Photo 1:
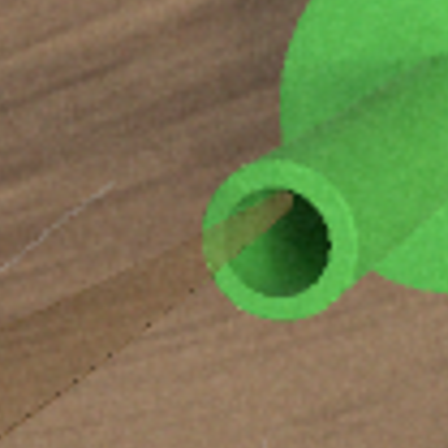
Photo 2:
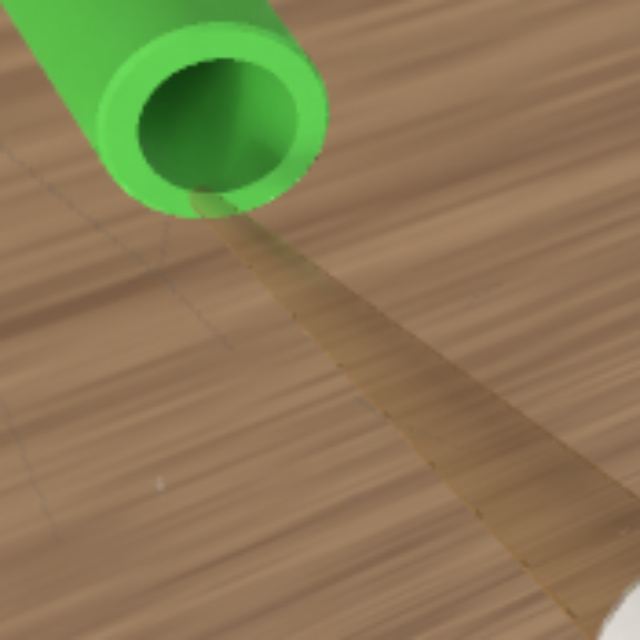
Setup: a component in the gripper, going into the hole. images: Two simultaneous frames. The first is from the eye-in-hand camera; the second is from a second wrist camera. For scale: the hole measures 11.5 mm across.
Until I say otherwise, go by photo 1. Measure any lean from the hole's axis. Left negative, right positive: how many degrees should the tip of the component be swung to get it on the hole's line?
-8°

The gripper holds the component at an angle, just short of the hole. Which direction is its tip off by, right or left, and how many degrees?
Right, 8 degrees

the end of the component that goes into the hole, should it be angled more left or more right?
left

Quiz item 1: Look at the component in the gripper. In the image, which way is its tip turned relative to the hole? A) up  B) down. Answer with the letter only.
A

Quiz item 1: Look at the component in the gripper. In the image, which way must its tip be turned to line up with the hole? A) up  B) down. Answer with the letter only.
B

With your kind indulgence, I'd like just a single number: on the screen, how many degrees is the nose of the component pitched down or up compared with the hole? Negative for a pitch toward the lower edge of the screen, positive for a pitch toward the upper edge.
+8°

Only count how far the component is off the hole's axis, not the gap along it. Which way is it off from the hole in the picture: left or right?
Right

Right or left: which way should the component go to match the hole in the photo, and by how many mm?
Left, 1 mm

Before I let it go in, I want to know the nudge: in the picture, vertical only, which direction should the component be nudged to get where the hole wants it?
Down

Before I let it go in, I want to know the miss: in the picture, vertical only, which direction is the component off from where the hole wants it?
Up
